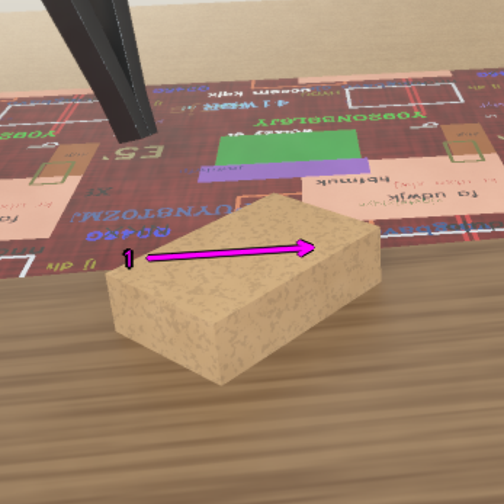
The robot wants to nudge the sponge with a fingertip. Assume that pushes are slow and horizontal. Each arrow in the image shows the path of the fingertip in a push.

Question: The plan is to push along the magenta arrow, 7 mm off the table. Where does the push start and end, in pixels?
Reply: From (149, 258) to (311, 247)

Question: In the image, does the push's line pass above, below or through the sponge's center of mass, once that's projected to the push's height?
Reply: Above it

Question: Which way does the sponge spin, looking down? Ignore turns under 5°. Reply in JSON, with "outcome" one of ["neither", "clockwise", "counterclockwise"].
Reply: {"outcome": "clockwise"}
